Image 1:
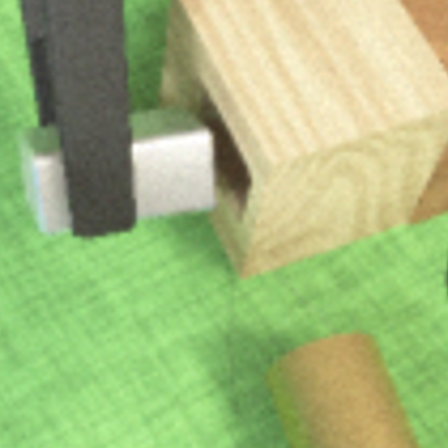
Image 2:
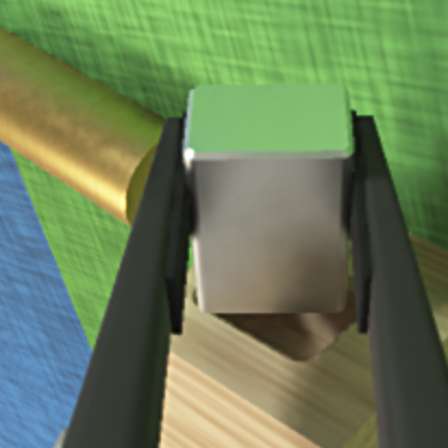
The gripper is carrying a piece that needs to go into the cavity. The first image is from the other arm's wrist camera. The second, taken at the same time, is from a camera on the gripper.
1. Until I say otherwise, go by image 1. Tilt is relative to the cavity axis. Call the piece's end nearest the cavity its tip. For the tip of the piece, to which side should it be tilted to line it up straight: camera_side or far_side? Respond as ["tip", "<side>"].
["tip", "far_side"]
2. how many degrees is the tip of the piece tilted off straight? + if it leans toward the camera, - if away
+3.5°
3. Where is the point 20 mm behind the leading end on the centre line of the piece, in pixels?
[113, 169]
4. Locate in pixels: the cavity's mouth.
[217, 149]
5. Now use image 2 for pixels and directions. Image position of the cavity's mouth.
[282, 295]
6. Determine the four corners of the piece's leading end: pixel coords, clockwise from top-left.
[207, 243], [337, 242], [342, 311], [202, 313]
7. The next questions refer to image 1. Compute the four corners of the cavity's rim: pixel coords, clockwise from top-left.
[197, 77], [249, 173], [237, 219], [190, 127]
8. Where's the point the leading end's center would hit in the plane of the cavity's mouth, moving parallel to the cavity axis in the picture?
[220, 149]
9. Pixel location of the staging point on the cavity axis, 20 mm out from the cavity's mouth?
[137, 174]
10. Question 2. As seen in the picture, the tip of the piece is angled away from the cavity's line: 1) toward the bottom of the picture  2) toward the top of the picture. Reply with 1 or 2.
1
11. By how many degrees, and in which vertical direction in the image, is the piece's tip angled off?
8.5° down
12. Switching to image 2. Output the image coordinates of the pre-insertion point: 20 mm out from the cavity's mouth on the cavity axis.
[270, 213]
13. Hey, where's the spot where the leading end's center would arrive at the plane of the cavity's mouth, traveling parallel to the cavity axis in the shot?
[275, 297]
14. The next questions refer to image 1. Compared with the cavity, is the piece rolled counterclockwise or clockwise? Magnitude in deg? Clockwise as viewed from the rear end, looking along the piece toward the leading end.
41.4° counterclockwise
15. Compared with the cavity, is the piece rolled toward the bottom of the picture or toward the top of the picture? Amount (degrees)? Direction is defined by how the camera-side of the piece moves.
41.4° up
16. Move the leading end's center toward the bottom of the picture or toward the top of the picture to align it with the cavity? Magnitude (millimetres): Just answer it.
0.3 mm up
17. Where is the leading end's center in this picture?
[199, 155]
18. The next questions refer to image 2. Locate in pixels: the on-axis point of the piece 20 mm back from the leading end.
[270, 200]
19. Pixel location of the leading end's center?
[272, 276]
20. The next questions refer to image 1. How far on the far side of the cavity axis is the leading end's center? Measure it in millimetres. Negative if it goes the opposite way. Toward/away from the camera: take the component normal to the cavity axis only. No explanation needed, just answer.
-1.4
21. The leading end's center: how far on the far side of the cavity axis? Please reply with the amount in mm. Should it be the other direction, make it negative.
-1.4
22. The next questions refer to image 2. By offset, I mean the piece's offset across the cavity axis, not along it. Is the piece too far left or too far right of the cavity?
left
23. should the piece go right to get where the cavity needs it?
yes
